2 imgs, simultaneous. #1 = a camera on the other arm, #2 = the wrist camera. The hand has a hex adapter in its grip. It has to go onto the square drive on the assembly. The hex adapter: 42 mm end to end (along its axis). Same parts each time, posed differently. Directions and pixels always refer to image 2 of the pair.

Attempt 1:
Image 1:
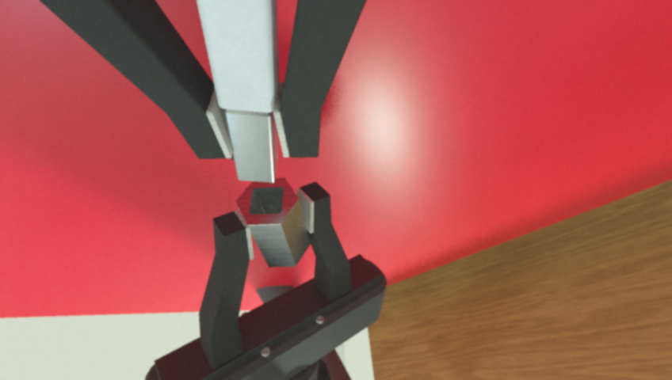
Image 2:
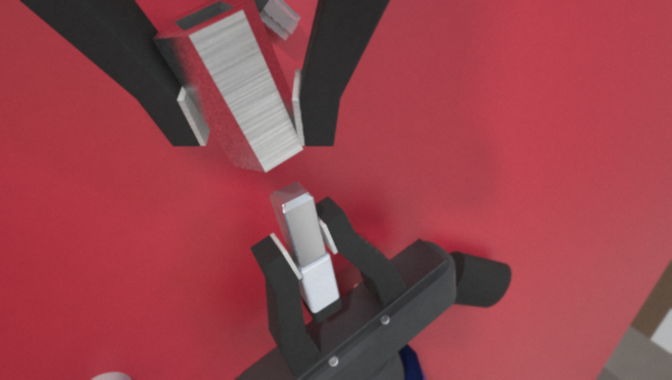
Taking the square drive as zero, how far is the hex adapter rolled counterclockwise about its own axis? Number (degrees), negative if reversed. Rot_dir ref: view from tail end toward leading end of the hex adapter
-1
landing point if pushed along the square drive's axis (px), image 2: [284, 193]
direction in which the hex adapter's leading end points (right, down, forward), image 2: [0.26, 0.68, 0.68]

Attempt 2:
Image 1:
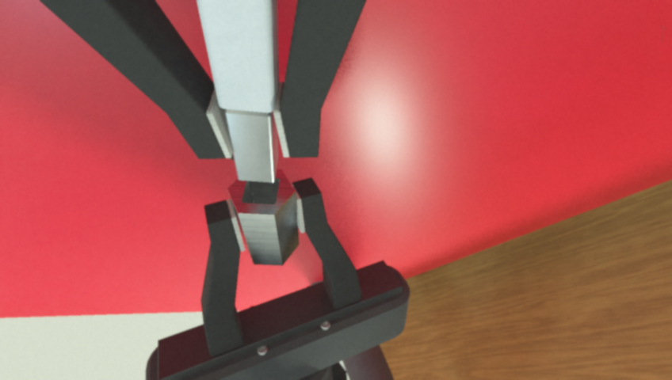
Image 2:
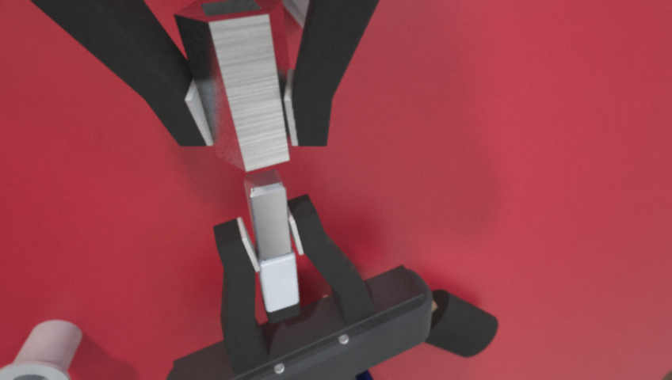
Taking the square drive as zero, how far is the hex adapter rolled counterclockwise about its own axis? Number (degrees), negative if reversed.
1
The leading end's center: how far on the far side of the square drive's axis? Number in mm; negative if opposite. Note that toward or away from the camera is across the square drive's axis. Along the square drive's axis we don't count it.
0.0
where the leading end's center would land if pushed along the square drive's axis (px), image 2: [263, 178]
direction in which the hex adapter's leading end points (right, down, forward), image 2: [0.03, 0.75, 0.66]
